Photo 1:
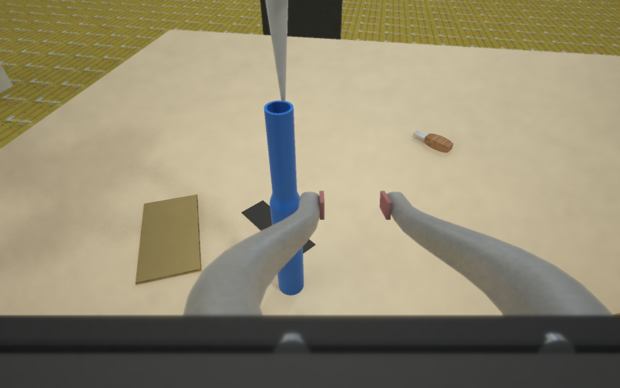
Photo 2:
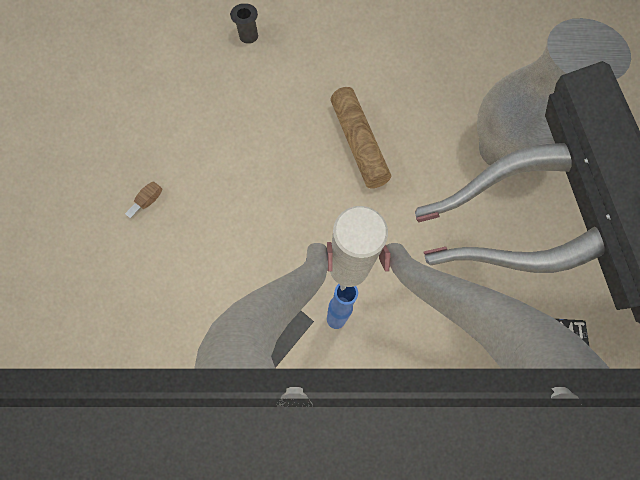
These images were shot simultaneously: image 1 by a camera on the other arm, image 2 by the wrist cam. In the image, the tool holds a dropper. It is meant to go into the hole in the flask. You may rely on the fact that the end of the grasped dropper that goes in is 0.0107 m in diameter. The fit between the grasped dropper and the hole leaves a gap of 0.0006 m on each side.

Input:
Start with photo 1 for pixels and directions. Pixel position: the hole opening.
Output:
(278, 107)

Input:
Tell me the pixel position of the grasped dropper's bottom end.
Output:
(283, 100)

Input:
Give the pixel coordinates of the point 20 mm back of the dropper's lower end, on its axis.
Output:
(280, 60)

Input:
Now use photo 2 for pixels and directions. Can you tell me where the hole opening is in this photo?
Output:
(346, 292)

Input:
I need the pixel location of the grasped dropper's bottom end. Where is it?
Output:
(342, 288)

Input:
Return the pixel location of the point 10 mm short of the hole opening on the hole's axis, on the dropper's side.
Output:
(347, 289)

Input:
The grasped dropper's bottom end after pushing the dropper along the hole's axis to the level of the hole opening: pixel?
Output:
(342, 289)

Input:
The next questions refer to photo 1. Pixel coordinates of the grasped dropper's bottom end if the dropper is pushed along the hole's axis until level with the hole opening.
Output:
(283, 105)

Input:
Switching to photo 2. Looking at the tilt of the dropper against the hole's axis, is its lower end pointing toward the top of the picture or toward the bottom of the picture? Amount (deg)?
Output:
0°

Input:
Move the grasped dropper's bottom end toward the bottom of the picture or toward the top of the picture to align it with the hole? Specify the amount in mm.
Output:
1.9 mm down

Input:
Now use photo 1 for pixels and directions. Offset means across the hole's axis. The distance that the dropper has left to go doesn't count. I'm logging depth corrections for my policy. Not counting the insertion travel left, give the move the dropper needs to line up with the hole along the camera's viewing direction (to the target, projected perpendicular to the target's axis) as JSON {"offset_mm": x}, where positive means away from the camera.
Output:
{"offset_mm": -2.0}

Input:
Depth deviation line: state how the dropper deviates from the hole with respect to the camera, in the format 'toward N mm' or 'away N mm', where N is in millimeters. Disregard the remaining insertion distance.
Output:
away 2.0 mm
